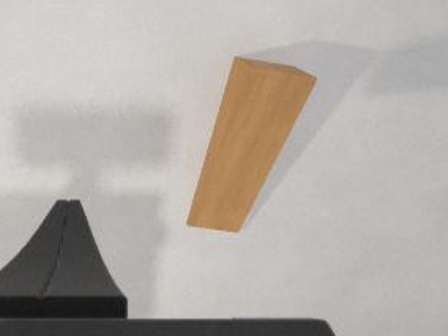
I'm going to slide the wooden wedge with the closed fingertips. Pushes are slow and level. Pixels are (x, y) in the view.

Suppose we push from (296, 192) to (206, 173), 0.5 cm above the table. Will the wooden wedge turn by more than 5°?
Yes
